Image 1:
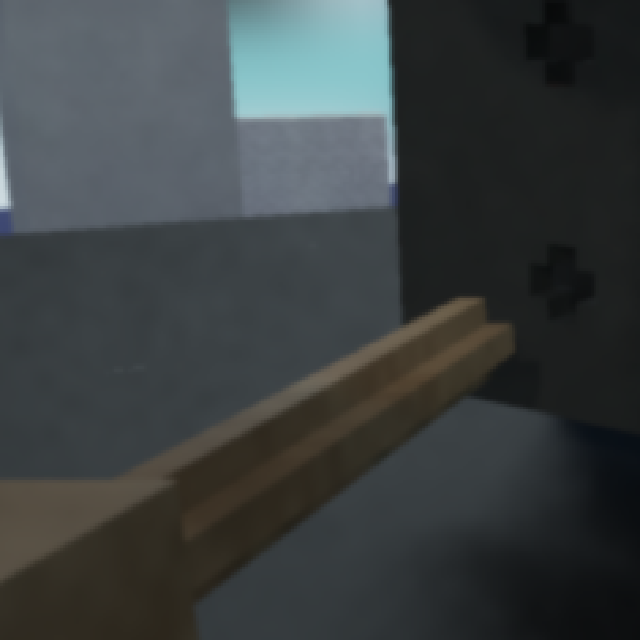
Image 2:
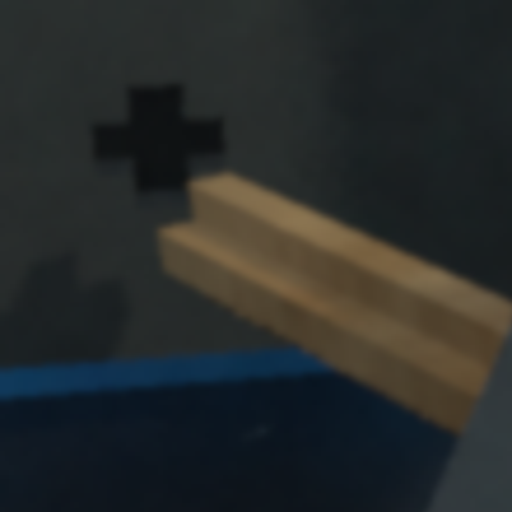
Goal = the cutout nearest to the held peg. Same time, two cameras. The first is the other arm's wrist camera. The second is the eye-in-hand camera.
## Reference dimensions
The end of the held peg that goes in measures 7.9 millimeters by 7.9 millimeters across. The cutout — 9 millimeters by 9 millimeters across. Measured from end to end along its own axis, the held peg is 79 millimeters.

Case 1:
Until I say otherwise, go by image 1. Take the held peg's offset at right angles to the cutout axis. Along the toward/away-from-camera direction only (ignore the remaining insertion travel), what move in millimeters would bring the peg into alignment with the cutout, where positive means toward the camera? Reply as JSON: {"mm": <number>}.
{"mm": -2}
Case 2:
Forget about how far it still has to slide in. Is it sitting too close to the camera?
Yes
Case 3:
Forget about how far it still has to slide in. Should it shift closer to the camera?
No
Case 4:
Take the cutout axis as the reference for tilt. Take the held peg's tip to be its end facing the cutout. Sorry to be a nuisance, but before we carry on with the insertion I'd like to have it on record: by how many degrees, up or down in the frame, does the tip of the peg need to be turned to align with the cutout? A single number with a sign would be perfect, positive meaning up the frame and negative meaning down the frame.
-5°
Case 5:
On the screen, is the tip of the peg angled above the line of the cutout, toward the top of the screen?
Yes
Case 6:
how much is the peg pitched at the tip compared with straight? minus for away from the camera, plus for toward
-20°
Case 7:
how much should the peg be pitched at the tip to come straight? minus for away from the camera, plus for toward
+20°
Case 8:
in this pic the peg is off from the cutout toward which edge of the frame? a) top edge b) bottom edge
b
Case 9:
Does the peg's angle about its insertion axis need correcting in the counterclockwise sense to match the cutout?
No.
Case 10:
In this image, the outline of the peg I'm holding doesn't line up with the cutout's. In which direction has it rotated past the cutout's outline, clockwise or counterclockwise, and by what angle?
Counterclockwise, 5°.
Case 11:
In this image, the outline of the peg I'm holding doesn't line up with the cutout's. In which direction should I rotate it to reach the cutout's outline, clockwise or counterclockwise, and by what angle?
Clockwise, 5°.
